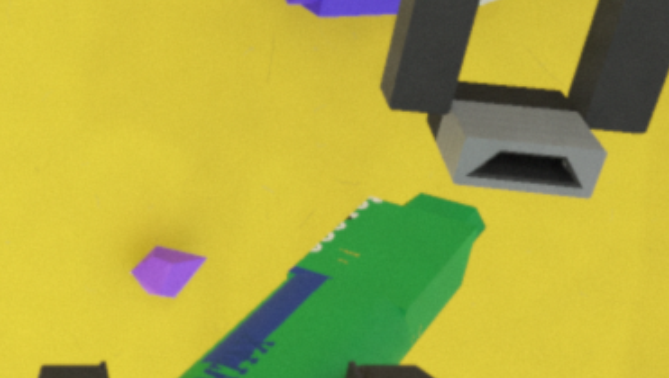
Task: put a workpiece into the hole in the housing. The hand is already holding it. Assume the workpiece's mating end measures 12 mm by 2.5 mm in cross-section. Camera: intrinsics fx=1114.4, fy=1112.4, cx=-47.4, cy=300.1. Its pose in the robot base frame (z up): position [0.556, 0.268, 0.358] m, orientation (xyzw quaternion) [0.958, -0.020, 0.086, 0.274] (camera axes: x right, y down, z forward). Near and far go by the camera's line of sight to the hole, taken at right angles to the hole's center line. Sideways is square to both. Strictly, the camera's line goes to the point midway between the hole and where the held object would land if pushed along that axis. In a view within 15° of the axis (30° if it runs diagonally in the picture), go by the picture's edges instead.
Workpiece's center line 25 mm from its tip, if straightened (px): (482, 295)
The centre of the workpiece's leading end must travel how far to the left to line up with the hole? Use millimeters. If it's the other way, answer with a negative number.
-11.9
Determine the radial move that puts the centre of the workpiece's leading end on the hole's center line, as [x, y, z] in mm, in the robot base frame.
[10.7, 4.3, 4.1]
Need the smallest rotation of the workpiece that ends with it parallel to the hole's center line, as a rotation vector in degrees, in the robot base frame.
[1, 27, 1]
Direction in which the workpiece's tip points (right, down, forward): [0.61, -0.39, 0.69]
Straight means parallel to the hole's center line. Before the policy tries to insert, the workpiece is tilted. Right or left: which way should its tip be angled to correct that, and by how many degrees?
Left, 21 degrees
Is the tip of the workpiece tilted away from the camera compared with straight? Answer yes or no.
yes
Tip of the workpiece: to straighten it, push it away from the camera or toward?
Toward
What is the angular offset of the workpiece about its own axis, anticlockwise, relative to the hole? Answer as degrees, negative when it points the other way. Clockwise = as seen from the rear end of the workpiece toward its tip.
2
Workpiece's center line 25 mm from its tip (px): (387, 270)
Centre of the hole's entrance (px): (528, 168)
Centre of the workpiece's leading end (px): (446, 207)
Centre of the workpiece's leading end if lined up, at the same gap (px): (539, 187)
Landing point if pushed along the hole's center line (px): (439, 187)
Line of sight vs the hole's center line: 29°
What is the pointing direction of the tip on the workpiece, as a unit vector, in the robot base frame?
[0.74, -0.03, -0.67]
